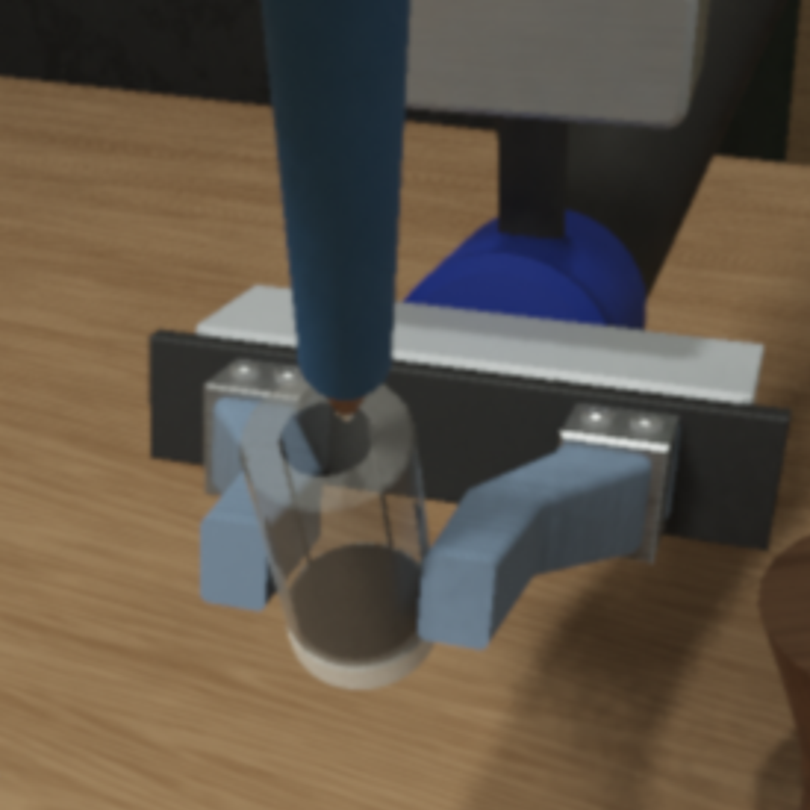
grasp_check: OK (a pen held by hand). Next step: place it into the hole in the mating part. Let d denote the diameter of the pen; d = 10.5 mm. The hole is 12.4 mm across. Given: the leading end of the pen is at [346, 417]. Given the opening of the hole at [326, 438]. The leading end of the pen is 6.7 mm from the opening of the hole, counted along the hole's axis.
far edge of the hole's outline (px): [319, 402]
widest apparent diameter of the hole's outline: 97 px
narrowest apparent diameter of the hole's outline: 74 px
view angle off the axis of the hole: 40°
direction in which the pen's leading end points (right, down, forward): [0.03, 0.26, 0.97]
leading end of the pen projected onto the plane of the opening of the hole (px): [352, 451]

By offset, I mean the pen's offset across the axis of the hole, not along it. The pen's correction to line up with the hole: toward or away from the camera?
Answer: Away

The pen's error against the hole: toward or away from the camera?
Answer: Toward

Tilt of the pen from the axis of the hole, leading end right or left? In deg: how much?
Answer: left, 3°

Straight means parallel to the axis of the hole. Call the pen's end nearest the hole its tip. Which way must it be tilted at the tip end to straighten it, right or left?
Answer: right

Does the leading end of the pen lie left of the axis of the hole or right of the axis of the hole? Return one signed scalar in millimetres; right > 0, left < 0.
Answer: 3

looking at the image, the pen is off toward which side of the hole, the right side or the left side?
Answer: the right side

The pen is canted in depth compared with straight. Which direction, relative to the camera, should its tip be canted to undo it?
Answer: Toward the camera

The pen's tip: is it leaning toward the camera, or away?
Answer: away
